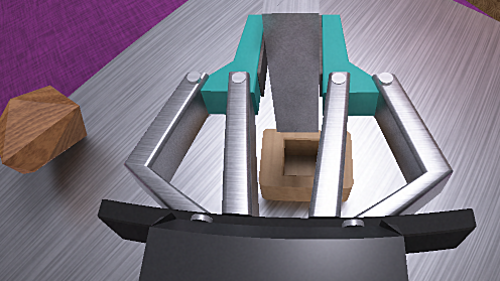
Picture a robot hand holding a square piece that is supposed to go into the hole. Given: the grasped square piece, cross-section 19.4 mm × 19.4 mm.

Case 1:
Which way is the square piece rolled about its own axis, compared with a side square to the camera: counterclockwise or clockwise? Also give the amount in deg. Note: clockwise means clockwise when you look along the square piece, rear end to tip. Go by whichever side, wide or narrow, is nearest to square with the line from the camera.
clockwise, 5°
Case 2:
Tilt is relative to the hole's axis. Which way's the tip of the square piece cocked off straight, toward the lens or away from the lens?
Toward
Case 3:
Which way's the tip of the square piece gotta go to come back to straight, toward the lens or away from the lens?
Away
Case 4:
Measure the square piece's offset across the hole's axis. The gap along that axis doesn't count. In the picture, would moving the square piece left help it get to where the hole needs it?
No
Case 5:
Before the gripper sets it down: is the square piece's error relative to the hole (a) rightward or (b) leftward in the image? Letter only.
b
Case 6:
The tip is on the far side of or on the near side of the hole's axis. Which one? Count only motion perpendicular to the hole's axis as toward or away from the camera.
far side
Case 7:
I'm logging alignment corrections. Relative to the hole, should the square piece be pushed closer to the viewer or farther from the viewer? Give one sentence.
It should be pushed closer to the viewer.
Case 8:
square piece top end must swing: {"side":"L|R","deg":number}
{"side":"R","deg":3}
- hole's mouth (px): (304, 156)
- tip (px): (298, 115)
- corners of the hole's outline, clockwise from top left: (284, 138), (324, 139), (324, 175), (283, 174)
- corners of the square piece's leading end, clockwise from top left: (279, 100), (318, 100), (318, 132), (276, 132)
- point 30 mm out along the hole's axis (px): (305, 129)
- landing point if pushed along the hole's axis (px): (297, 147)
